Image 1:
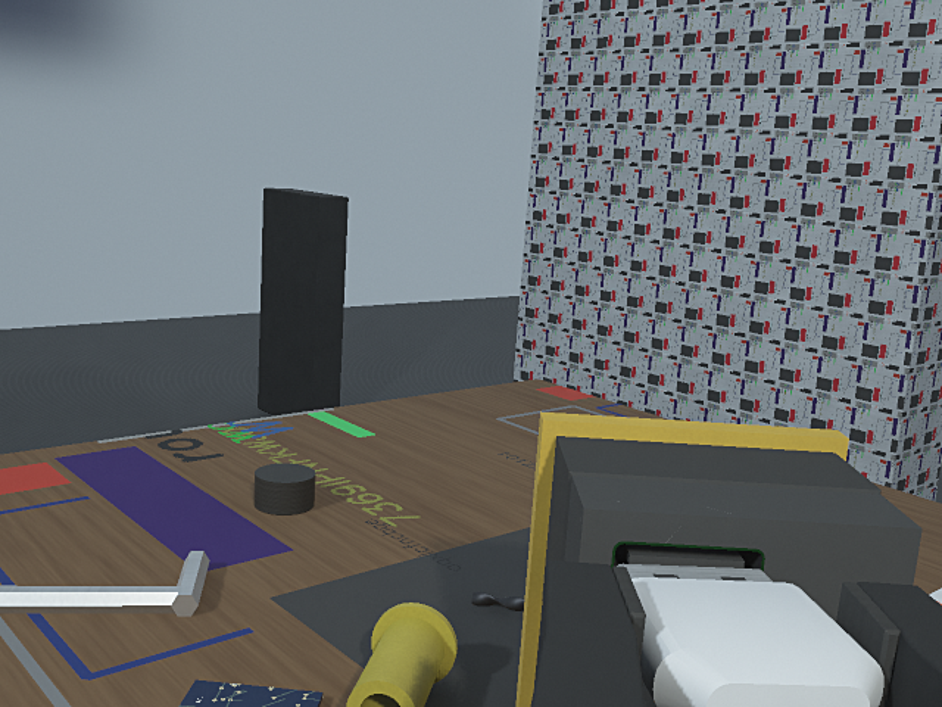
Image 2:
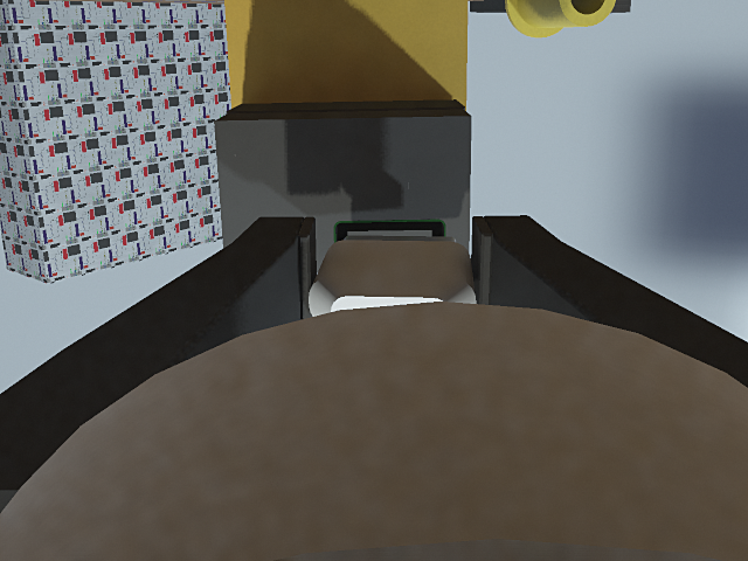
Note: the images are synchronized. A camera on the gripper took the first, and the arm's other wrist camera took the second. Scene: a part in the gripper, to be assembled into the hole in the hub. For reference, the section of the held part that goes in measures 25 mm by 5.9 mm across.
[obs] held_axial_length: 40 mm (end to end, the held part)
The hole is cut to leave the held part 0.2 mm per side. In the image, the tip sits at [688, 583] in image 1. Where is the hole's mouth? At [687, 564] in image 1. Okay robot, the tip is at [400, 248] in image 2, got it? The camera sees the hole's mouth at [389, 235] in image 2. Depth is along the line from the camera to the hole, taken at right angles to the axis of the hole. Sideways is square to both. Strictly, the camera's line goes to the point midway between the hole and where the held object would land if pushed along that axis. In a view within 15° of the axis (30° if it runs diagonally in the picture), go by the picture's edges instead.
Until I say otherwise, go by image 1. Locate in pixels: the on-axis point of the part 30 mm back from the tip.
[757, 671]
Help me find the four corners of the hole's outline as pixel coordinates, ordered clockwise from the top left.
[616, 543], [763, 551], [758, 586], [612, 577]
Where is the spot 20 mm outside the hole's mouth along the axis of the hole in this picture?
[717, 618]
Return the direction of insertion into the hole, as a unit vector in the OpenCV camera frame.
[-0.01, -0.20, 0.98]
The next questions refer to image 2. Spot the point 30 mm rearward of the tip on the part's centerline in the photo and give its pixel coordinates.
[392, 294]
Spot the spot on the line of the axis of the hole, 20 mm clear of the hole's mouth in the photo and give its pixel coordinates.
[391, 257]
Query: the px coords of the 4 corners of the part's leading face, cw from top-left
[344, 234], [456, 236], [455, 261], [344, 259]
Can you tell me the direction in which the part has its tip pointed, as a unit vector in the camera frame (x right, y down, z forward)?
[0.08, -0.32, 0.94]
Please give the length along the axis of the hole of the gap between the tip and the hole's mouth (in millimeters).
9.3 mm
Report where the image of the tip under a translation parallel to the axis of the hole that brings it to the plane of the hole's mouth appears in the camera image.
[398, 238]
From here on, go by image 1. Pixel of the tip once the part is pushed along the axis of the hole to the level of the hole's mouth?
[675, 559]
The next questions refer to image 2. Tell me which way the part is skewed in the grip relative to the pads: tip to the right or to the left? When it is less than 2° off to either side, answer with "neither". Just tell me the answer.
Right
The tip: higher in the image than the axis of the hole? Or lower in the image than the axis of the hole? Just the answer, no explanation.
Lower
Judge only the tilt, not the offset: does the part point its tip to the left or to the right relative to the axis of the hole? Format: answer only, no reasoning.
Right
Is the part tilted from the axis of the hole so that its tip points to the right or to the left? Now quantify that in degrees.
Right, 4°
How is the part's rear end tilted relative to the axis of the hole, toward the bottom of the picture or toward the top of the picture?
Down
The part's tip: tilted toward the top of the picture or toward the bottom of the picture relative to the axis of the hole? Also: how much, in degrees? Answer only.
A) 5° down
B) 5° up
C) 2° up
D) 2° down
C
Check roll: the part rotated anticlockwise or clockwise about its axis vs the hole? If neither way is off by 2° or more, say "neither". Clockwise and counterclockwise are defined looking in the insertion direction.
neither
